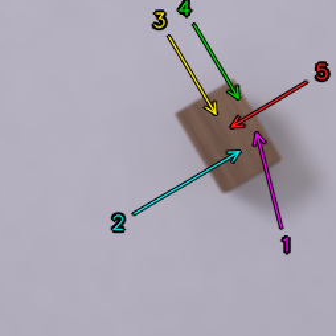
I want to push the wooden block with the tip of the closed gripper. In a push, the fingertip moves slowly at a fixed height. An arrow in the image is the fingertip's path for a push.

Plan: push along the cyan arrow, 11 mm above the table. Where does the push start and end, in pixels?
From [133, 213] to [239, 151]

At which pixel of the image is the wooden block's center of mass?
[230, 139]

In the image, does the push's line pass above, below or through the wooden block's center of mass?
Below it

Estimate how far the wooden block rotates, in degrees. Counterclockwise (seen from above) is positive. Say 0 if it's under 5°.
59
